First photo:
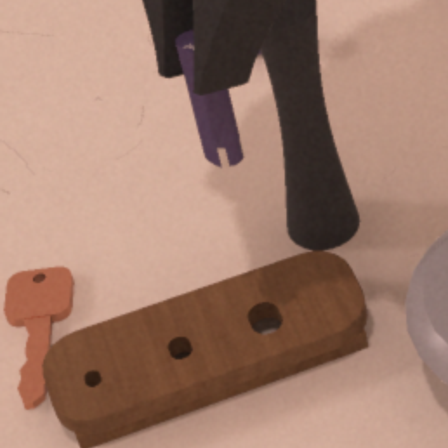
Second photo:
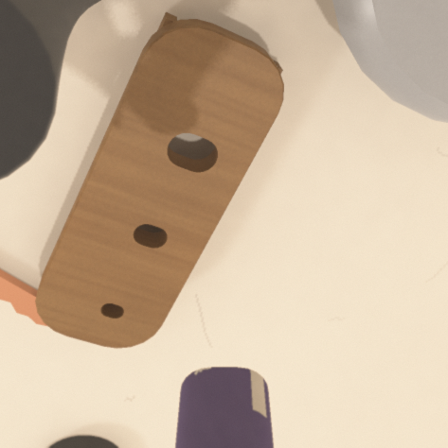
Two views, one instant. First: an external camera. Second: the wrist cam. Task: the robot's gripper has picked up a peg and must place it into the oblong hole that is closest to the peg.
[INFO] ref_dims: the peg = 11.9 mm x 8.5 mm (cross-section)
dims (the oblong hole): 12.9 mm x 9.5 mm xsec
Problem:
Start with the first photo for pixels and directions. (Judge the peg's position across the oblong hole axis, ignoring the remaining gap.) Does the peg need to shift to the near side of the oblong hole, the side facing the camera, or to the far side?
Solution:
far
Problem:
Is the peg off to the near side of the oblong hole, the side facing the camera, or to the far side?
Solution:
near
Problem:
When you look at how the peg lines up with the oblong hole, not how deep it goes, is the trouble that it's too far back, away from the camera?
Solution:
No
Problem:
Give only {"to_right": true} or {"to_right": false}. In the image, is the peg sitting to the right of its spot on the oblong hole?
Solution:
{"to_right": false}
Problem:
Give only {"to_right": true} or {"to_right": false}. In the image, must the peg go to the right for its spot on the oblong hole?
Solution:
{"to_right": true}
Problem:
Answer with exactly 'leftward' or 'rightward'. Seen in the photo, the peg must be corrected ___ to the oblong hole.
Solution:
rightward
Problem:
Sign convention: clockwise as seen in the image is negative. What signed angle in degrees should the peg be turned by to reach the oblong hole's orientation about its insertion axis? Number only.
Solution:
-25.8
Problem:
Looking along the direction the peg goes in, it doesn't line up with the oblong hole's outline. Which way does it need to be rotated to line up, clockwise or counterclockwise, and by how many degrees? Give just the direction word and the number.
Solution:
clockwise 25.8
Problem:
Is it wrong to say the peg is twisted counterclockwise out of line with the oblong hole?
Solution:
No
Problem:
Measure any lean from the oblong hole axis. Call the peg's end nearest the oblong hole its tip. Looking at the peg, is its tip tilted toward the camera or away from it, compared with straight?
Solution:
toward
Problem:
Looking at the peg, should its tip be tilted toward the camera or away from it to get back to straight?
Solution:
away
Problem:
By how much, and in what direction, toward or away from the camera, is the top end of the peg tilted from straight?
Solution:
7.0° away from the camera
